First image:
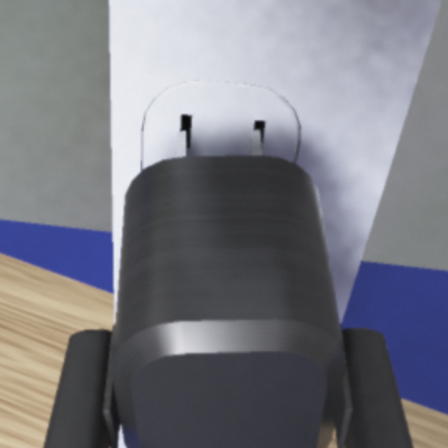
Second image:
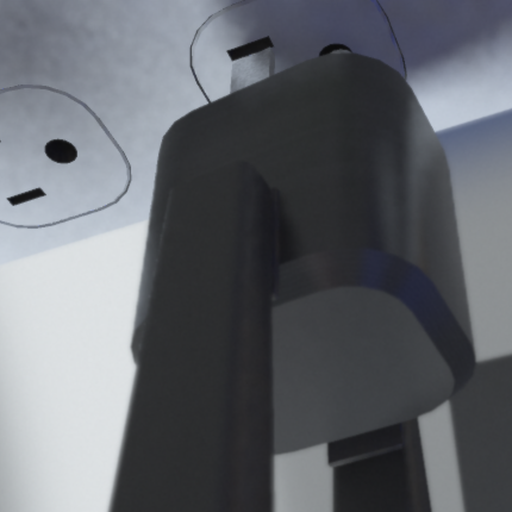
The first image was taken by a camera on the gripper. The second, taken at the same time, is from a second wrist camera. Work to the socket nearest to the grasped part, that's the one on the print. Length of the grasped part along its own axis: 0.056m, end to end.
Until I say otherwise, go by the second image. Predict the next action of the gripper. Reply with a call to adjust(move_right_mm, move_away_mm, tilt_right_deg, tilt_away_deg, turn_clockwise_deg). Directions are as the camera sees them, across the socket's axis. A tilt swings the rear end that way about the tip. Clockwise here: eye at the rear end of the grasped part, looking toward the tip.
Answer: adjust(-0.9, 0.3, 1, 1, 5)
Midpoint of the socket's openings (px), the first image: (219, 158)
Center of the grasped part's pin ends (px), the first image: (218, 169)
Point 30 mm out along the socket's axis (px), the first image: (219, 276)
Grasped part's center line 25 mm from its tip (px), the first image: (222, 266)
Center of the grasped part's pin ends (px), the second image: (305, 76)
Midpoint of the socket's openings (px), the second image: (299, 70)
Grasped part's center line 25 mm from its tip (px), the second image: (305, 192)
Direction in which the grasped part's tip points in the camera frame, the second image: [0.00, -0.77, 0.64]
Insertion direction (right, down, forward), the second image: [-0.01, -0.78, 0.62]
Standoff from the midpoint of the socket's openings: 1.9 mm
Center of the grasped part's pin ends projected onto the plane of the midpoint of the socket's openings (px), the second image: (305, 69)
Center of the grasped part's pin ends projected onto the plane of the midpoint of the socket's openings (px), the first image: (218, 162)
